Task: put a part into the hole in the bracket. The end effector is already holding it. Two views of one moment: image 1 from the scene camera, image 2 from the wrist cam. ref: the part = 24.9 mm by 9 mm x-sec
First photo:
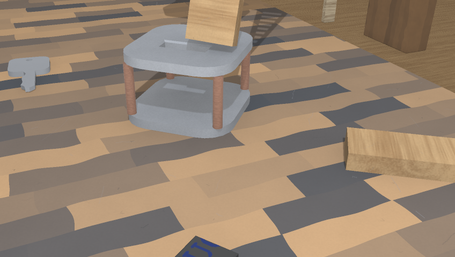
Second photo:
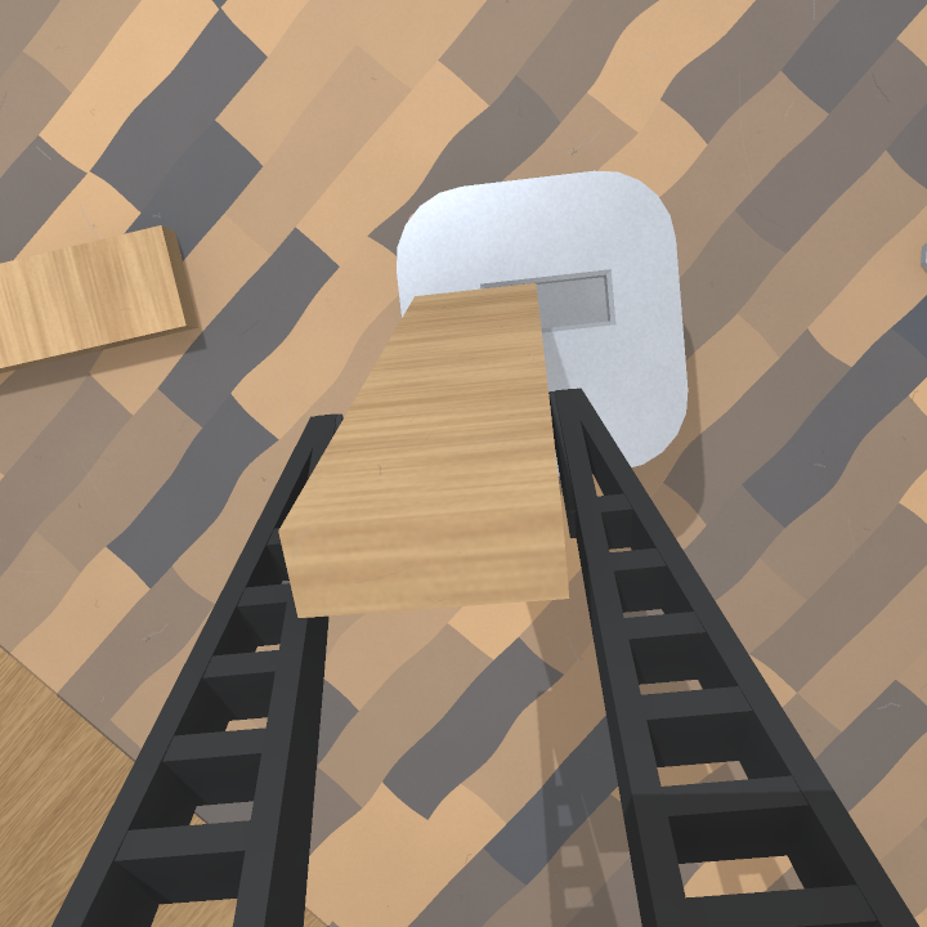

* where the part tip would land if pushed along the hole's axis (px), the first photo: (211, 49)
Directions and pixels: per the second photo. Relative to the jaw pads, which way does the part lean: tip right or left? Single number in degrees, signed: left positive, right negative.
-3
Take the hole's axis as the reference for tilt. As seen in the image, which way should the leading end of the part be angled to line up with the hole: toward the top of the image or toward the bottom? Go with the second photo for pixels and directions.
bottom
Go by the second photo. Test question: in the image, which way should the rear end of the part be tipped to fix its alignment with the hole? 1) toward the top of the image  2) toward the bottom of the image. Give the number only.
1
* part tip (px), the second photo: (477, 311)
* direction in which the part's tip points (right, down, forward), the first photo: [-0.15, 0.96, 0.23]
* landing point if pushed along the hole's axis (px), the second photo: (477, 312)
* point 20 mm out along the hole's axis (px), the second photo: (554, 295)
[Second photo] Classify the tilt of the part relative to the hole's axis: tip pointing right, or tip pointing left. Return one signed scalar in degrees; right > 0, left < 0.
1
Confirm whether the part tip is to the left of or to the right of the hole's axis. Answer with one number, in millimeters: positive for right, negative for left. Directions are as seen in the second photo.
-14.7
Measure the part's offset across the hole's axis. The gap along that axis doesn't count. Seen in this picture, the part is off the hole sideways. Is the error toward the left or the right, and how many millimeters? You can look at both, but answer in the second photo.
Toward the left, 14.7 mm
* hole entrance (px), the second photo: (548, 304)
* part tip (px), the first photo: (211, 42)
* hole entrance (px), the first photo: (183, 45)
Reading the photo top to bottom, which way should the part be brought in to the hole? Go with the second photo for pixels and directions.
Toward the top
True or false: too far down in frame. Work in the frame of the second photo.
True
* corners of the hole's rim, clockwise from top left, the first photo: (157, 45), (164, 40), (210, 45), (204, 51)
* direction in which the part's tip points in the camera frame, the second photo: [0.06, -0.38, 0.92]
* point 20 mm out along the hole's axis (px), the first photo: (183, 7)
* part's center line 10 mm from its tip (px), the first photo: (214, 22)
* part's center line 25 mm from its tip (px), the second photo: (471, 341)
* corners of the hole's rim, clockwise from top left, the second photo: (485, 287), (607, 274), (611, 320), (489, 334)
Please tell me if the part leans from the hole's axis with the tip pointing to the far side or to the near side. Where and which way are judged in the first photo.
near side
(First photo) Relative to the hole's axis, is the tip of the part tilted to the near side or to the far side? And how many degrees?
14° to the near side
